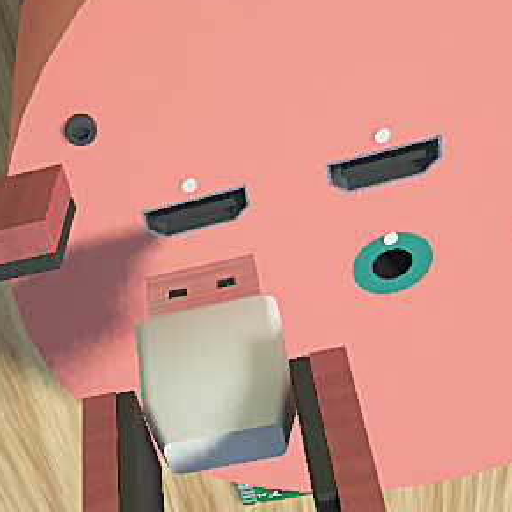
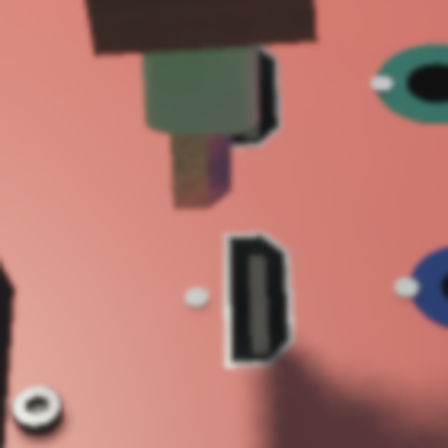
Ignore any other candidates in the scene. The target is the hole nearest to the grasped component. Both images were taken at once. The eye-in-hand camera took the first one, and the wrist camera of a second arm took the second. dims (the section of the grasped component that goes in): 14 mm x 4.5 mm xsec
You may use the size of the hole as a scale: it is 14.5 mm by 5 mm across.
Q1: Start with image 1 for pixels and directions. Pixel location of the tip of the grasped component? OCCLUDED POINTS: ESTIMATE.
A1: (201, 277)
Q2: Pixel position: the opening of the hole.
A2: (196, 214)
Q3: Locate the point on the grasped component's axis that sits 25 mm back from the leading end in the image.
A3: (222, 428)
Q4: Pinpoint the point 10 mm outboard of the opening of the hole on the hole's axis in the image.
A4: (202, 259)
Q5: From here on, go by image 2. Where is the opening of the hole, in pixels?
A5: (258, 297)
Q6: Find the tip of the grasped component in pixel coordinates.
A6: (203, 149)
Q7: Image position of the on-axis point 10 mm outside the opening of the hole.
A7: (253, 215)
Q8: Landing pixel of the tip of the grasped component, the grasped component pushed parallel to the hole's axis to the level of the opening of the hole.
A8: (217, 299)
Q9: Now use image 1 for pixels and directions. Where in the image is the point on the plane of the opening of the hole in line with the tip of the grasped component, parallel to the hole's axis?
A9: (191, 194)
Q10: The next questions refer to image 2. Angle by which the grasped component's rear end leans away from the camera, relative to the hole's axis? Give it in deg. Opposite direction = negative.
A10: 0
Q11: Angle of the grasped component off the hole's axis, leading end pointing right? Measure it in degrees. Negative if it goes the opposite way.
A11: -3
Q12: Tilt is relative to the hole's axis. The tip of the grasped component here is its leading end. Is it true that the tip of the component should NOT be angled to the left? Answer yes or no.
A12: yes
